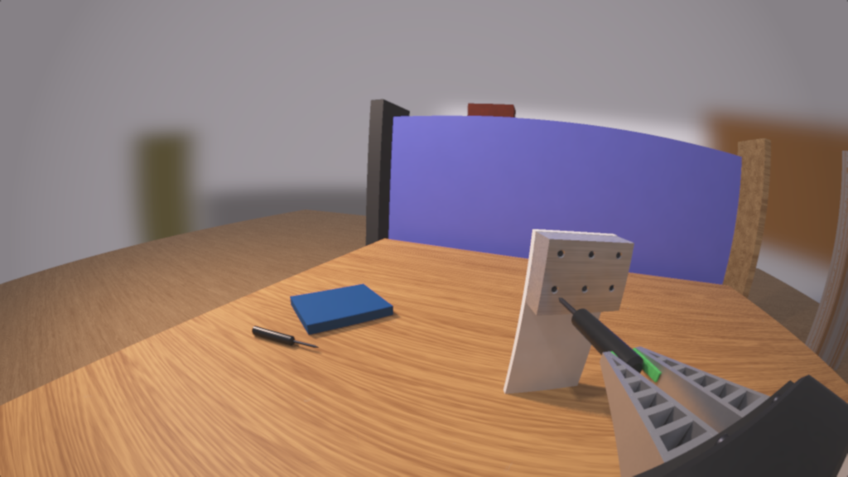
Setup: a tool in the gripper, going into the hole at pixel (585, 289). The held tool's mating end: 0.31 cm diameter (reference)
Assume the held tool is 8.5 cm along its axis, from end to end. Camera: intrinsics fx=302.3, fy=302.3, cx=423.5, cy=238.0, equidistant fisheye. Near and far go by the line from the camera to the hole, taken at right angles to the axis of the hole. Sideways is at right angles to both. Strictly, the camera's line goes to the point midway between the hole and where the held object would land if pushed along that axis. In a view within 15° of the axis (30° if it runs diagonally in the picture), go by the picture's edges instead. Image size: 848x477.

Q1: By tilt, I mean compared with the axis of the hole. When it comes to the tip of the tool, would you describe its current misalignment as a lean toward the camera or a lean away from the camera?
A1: Away
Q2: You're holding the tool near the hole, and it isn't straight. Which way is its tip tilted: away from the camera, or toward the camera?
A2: away
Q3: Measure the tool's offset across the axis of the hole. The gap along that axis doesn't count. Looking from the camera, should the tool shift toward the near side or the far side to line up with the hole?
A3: Far side
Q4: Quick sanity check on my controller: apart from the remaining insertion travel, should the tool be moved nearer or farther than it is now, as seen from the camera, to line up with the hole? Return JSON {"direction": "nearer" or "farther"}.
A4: {"direction": "farther"}
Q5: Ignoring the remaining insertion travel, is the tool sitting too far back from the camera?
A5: No.
